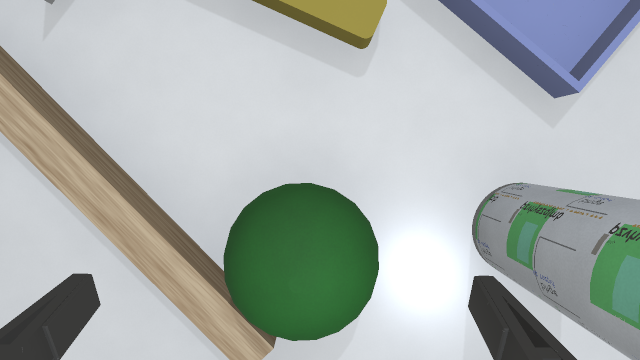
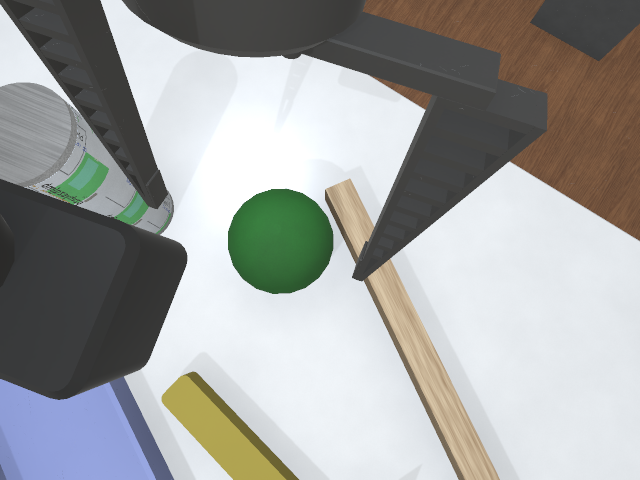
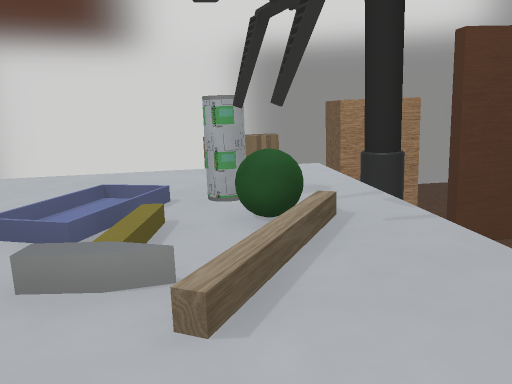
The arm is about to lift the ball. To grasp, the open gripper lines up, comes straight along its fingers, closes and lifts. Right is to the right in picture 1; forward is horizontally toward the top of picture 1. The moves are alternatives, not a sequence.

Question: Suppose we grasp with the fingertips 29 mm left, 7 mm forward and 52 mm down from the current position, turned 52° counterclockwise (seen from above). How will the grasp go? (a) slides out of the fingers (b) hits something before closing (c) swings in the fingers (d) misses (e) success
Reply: d

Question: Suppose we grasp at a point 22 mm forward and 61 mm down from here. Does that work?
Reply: No.

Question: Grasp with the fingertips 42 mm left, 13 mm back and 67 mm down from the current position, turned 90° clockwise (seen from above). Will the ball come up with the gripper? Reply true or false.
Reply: false

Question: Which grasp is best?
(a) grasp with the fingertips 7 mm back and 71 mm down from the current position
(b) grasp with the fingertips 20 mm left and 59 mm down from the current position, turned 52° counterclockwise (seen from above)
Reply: (a)

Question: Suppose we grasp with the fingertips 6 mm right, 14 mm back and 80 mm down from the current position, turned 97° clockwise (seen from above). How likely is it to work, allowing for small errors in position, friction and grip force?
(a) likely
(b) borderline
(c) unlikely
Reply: a

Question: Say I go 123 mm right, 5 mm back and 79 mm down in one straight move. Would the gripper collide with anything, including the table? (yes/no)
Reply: yes
